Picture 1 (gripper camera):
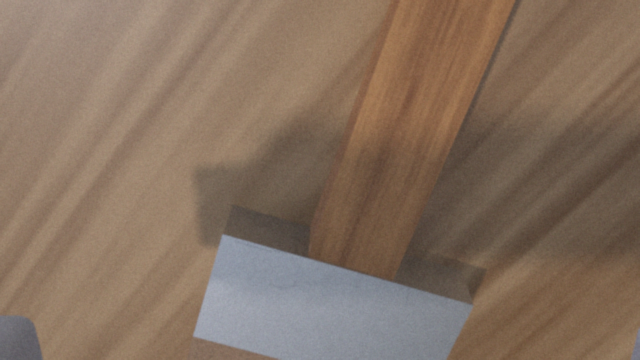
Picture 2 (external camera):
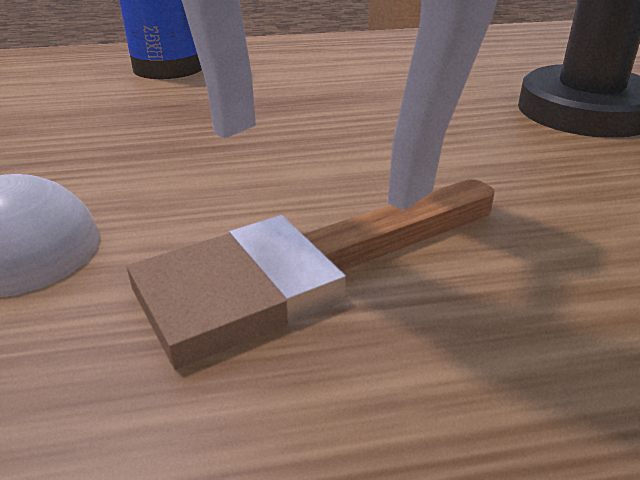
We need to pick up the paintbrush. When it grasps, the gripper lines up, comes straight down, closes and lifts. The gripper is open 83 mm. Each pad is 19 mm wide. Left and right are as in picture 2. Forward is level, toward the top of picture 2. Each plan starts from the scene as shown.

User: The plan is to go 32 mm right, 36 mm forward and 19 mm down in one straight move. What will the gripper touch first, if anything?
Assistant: Nothing

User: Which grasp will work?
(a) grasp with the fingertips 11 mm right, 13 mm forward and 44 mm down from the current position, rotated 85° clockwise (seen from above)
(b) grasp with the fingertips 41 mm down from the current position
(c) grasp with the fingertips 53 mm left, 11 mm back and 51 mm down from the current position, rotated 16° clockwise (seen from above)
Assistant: (b)

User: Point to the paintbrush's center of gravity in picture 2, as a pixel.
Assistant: (303, 258)

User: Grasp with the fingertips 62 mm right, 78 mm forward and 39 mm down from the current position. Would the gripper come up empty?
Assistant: Yes.

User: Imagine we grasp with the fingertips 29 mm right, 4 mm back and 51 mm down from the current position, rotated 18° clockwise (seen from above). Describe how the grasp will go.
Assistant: A finger hits the table on the way in.
